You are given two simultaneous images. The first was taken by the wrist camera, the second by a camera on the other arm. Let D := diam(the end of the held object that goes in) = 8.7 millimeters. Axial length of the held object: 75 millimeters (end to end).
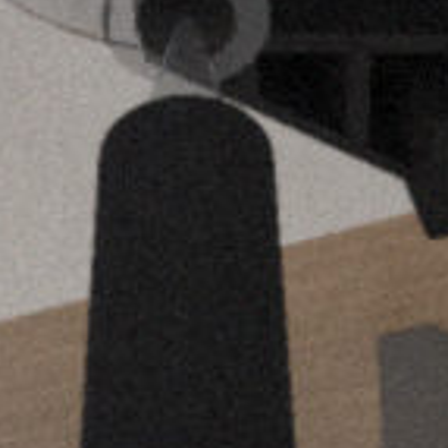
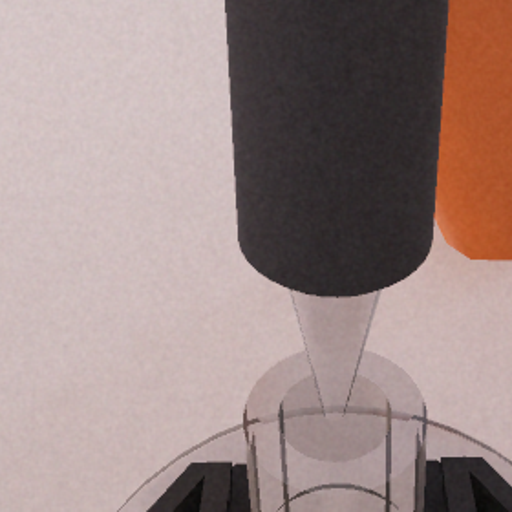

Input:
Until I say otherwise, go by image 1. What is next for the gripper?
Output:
It's lined up and straight, so guide it straight in.
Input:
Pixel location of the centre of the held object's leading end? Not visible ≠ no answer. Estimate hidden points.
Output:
(185, 24)
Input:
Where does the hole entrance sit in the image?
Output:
(186, 22)
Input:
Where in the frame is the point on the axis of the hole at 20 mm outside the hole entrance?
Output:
(190, 179)
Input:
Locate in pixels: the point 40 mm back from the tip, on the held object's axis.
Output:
(187, 379)
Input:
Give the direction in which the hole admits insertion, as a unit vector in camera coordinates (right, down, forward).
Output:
[-0.03, -0.62, 0.78]
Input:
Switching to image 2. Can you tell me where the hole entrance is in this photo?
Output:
(335, 413)
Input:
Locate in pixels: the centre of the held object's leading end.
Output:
(334, 411)
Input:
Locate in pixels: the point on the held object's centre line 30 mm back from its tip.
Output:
(336, 86)
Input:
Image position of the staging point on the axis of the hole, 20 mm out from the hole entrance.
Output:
(330, 214)
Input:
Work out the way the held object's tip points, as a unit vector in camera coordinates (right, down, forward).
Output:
[0.00, 0.89, 0.45]
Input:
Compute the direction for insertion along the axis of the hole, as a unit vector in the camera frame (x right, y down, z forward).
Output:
[0.03, 0.89, 0.46]
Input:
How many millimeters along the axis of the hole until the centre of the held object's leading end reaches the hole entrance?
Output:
0.2 mm
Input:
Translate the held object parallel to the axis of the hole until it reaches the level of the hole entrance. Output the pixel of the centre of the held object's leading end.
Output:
(334, 413)
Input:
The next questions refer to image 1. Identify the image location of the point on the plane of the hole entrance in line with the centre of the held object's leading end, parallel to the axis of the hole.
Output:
(185, 23)
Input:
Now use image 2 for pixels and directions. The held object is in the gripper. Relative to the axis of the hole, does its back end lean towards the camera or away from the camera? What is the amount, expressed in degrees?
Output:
away, 1 degree
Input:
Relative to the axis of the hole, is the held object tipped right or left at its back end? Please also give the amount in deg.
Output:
right, 1 degree
